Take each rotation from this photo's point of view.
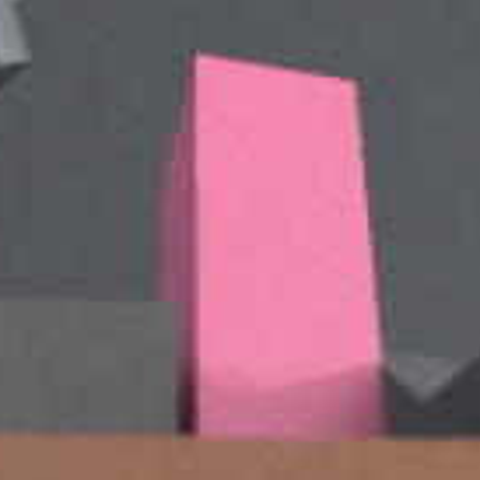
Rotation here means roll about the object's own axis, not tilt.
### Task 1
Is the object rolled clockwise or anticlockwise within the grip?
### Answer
clockwise
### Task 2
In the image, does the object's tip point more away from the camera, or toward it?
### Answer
away
